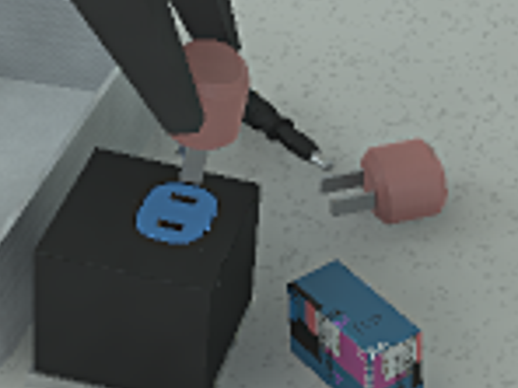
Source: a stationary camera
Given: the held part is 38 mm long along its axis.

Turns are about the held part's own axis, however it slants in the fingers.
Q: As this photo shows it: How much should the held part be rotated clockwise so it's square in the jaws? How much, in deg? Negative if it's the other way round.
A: 21
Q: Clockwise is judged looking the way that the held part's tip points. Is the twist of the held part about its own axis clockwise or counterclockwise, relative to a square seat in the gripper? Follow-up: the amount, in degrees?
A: Counterclockwise, 21°
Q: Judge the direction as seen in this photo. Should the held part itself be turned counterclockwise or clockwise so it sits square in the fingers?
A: Clockwise
